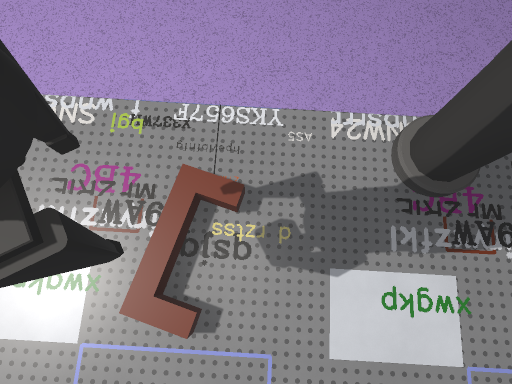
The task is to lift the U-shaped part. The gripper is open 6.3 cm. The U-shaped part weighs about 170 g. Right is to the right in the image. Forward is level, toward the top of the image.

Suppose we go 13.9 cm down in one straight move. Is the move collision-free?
No.
